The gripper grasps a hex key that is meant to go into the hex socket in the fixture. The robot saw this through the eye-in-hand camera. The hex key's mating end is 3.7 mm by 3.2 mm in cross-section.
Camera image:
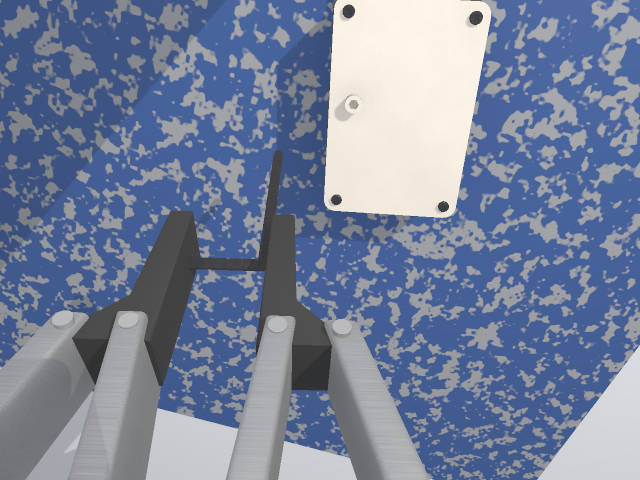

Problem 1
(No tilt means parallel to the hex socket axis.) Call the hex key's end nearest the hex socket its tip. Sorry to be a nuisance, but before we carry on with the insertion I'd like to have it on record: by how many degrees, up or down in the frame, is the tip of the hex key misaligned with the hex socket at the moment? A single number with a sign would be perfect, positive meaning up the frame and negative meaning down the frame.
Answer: +15°

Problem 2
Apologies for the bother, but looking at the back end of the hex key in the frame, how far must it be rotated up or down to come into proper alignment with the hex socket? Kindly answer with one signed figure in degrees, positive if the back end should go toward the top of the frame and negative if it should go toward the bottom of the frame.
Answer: +15°

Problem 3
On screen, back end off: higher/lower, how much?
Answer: Lower, 15°

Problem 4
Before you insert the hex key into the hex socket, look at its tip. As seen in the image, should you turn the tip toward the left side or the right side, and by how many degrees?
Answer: The right side, 3 degrees

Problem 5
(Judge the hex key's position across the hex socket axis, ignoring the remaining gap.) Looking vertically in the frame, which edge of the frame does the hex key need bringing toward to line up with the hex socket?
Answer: The top edge

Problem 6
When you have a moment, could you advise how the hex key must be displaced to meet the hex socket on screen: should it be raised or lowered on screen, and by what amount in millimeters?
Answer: Raised, 18 mm

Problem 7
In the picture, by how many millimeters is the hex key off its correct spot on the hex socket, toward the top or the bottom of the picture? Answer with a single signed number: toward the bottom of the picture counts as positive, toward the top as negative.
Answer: +18 mm

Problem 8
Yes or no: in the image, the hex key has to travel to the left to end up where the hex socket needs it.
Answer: No
